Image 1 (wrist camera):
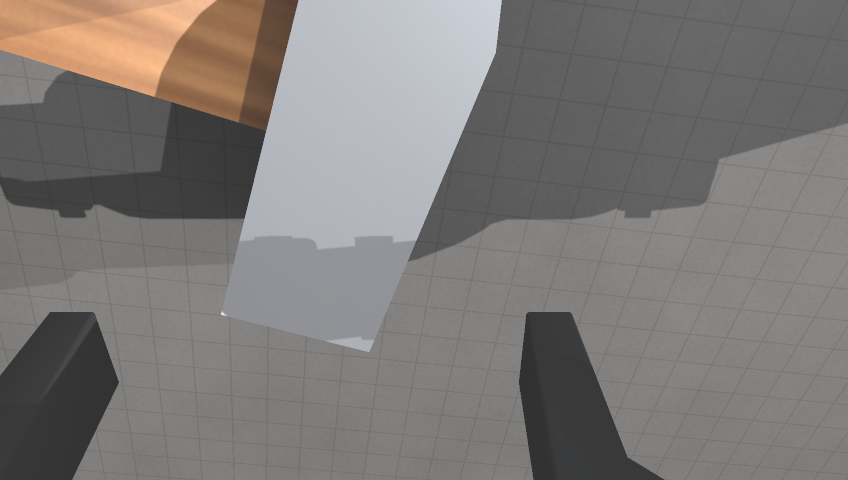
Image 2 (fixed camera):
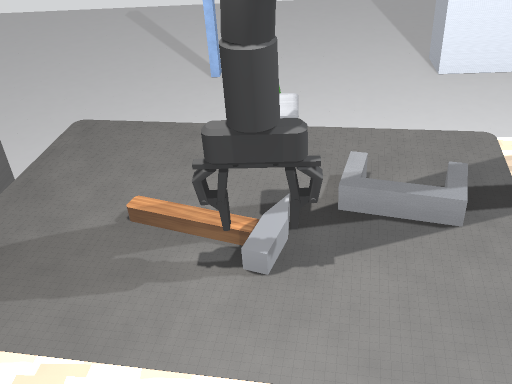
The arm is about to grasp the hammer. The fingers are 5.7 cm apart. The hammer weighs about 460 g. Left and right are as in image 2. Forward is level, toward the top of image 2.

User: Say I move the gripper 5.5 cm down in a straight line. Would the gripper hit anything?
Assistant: Yes
